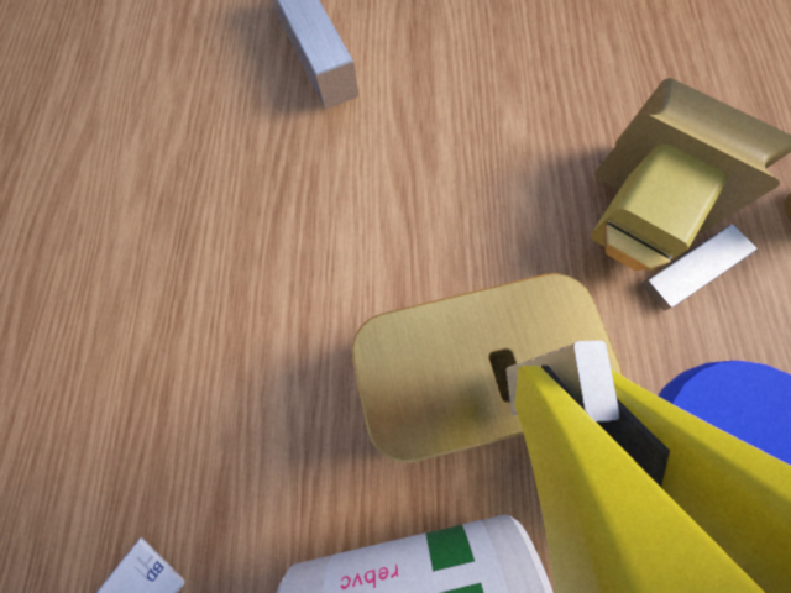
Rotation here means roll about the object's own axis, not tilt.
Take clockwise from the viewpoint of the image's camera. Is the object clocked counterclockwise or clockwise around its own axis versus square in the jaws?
counterclockwise
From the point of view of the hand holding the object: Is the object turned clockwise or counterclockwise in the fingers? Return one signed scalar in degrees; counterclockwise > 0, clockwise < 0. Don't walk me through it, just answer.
3
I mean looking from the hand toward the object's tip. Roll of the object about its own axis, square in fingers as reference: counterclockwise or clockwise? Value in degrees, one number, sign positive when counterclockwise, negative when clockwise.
3
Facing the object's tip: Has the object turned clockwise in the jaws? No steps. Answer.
yes
